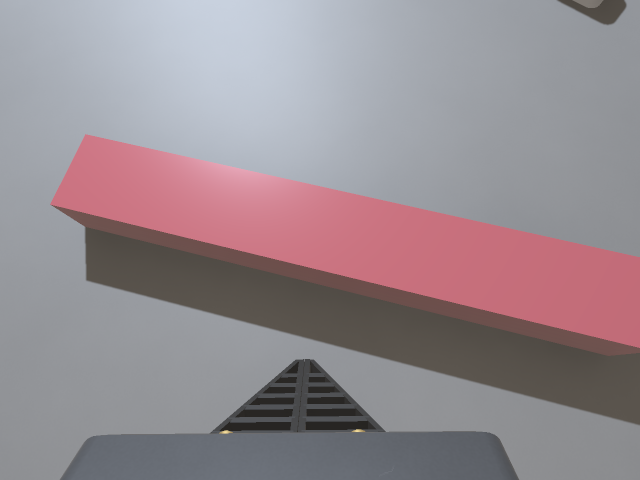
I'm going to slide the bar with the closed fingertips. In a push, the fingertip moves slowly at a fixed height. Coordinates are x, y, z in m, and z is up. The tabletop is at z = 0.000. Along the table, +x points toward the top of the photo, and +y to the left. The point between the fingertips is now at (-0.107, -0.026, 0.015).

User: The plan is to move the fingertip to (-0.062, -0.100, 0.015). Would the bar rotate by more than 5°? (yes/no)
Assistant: yes
